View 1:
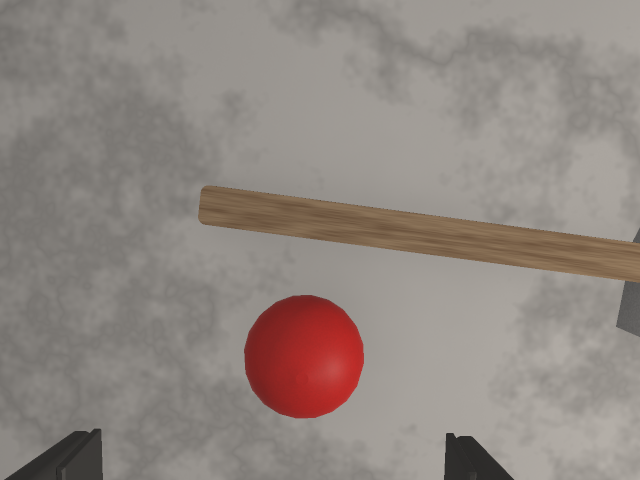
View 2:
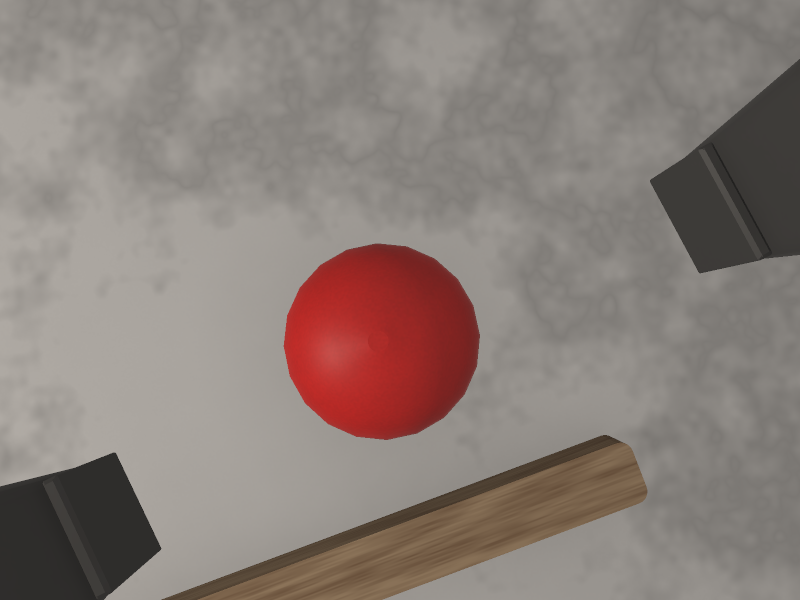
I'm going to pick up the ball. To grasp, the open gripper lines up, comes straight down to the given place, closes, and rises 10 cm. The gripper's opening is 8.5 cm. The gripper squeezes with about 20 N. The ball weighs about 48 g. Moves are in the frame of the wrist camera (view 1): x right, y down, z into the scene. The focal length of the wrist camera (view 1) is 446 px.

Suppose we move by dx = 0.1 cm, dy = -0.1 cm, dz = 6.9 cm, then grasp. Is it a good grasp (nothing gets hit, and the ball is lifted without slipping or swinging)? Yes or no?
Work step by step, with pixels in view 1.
Open fingertips: (188, 370) and (399, 373)
Their height above the table: 4.7 cm
Way in: clear.
The fingers overlap it by 0.6 cm from their tips.
They meet a corner or a slope.
That's too steep for friction to hold.
Answer: No

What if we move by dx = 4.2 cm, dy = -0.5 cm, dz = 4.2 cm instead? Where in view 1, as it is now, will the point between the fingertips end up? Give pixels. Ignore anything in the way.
(407, 384)

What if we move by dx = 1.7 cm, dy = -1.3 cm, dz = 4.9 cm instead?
(335, 356)

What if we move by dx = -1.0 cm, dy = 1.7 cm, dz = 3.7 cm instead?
(255, 456)

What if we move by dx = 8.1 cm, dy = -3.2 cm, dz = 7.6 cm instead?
(486, 292)

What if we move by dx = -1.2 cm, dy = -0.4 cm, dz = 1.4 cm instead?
(236, 418)

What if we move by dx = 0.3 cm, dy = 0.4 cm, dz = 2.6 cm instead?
(291, 429)
